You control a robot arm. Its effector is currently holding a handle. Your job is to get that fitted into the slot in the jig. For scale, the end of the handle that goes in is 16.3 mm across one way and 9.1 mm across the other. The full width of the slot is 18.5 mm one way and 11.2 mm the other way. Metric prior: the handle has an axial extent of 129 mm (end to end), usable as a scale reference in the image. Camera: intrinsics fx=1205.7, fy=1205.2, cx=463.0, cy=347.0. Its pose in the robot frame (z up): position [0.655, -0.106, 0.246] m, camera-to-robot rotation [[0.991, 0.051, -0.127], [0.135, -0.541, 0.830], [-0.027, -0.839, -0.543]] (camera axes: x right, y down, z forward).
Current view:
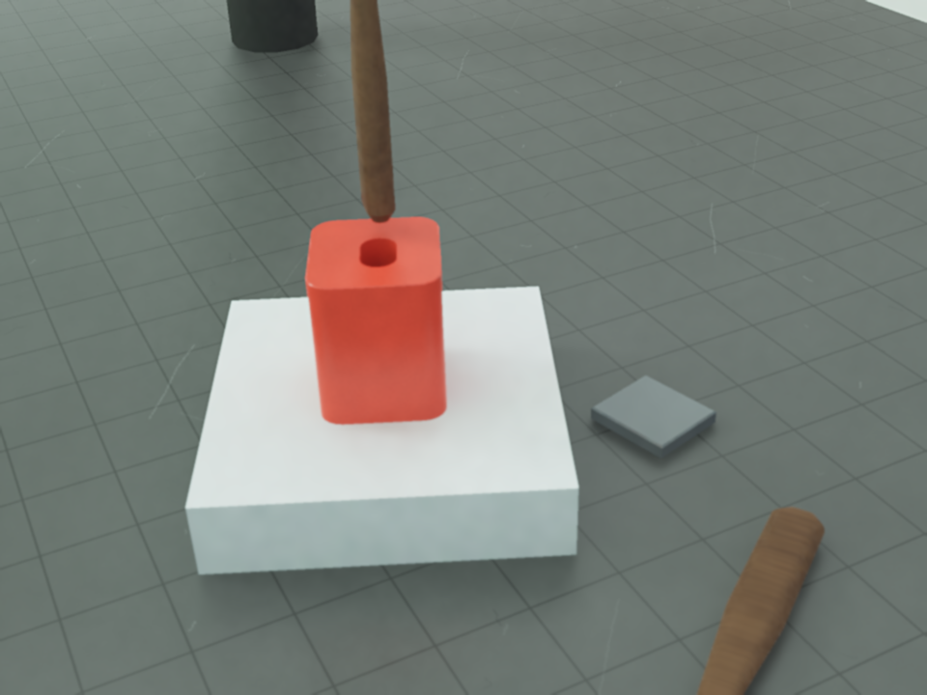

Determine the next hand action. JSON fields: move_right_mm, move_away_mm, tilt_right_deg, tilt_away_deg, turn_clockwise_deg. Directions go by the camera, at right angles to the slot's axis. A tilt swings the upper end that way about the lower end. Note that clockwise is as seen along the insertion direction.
{"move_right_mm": -1.1, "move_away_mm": -14.8, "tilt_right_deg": 0, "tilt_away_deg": 0, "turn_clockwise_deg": 12}
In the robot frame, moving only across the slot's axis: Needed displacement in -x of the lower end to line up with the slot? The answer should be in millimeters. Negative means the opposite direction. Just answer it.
-2.3
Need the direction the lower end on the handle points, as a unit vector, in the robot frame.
[0.00, 0.00, -1.00]
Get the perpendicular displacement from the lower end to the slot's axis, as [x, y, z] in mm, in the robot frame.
[2.3, -14.7, 0.0]
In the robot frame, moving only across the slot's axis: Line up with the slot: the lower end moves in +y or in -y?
-y
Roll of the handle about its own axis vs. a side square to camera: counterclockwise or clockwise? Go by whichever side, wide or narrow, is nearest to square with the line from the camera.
Counterclockwise
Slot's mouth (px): (378, 252)
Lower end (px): (379, 216)
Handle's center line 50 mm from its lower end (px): (367, 58)
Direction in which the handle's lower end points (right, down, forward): [0.03, 0.84, 0.54]
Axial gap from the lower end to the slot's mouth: 4.7 mm
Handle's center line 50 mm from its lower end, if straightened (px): (367, 58)
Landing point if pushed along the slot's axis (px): (380, 229)
